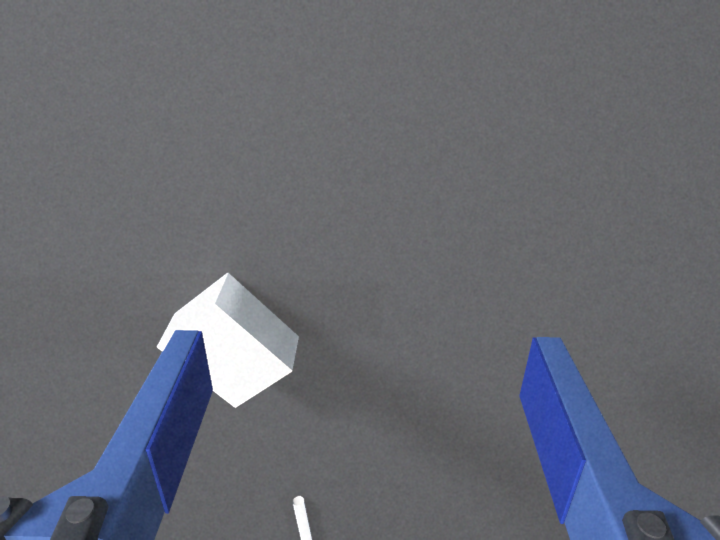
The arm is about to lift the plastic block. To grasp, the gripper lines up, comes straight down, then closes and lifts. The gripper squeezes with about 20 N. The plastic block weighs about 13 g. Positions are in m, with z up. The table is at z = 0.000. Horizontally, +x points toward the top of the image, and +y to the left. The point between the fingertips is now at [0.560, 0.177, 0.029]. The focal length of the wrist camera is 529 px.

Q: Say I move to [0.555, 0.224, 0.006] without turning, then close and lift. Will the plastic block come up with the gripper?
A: Yes

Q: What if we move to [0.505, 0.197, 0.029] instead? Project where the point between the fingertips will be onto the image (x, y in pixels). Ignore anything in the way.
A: [304, 488]

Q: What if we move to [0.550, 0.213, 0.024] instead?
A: [244, 375]

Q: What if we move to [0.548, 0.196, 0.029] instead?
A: [300, 395]

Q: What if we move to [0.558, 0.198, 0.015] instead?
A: [295, 335]

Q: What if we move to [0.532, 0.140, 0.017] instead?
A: [481, 406]

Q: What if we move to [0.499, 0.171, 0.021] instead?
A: [382, 480]
